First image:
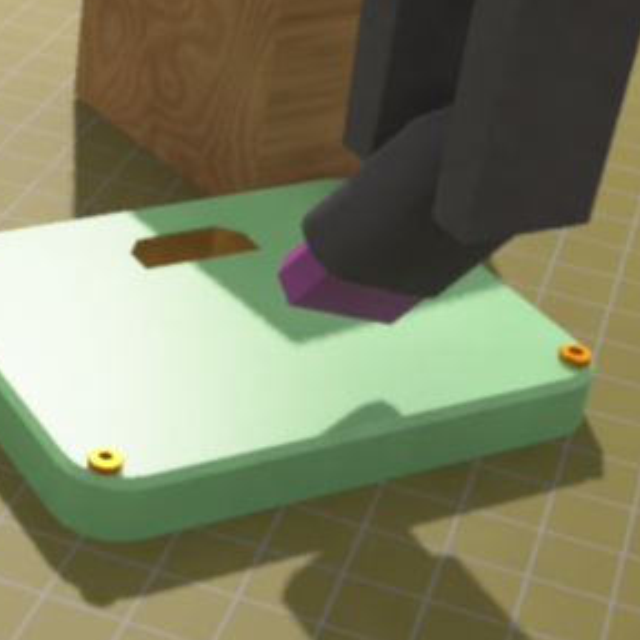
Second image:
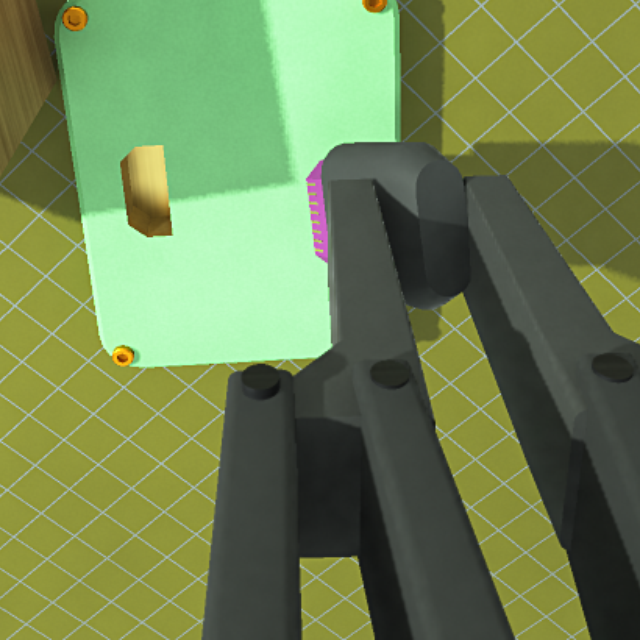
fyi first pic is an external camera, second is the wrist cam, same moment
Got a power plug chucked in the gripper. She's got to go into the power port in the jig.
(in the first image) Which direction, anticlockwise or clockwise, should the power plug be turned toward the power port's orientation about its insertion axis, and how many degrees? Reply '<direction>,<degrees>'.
anticlockwise,2
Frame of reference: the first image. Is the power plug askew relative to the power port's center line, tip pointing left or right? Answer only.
Left
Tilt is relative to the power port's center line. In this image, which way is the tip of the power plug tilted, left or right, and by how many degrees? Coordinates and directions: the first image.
Left, 33 degrees
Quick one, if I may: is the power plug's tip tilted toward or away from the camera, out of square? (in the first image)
Away
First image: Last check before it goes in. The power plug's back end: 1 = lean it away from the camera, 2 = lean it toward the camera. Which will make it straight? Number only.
1
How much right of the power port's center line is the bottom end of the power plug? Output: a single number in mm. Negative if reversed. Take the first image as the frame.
23.5
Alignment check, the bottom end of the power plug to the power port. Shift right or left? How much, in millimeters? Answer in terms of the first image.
Left, 23.5 mm
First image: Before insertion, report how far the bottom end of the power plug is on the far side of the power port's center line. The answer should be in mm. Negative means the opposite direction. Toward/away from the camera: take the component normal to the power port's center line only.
-33.0
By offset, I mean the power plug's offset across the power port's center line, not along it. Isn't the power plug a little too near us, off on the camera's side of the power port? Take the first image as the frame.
Yes
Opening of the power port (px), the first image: (190, 245)
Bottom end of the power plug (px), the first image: (330, 290)
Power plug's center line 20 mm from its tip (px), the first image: (420, 217)
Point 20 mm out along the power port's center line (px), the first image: (203, 143)
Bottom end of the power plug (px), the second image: (329, 212)
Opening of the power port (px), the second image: (146, 192)
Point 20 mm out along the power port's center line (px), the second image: (134, 238)
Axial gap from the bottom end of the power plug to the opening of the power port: 14.2 mm
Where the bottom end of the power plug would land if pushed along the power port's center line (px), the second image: (325, 181)
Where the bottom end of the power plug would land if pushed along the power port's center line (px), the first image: (316, 367)
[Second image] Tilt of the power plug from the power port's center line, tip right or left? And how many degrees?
Left, 24°
